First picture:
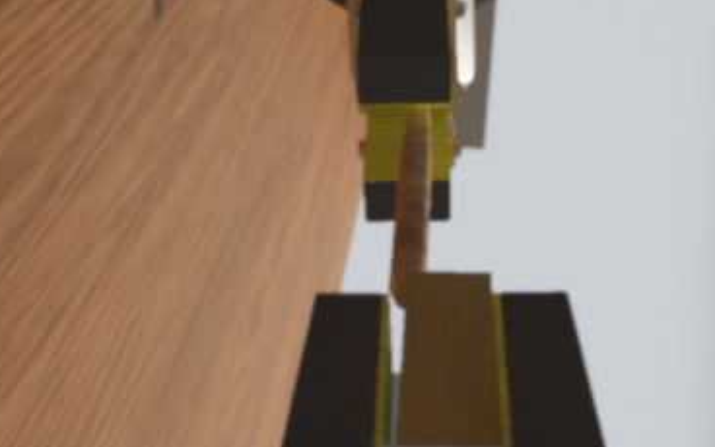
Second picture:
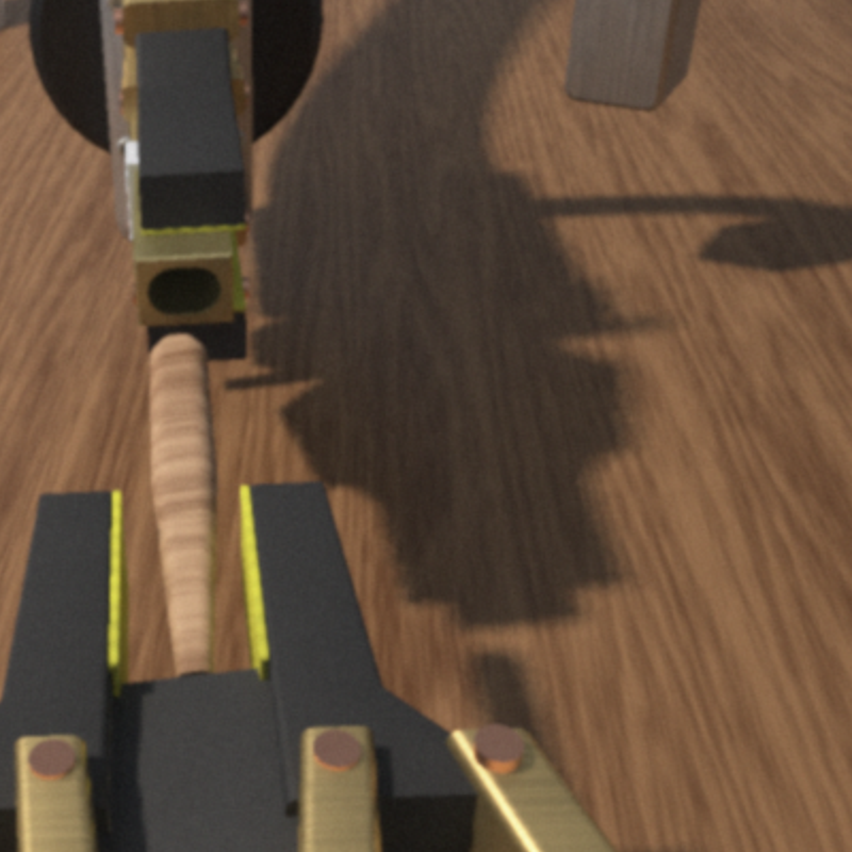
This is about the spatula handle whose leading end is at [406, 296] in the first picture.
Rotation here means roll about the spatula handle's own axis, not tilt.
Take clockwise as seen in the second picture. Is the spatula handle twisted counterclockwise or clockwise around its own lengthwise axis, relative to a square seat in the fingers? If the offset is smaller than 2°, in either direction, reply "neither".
counterclockwise
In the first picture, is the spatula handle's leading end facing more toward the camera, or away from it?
toward
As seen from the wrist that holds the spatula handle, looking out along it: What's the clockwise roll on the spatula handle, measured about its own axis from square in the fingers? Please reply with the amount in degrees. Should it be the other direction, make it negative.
-6
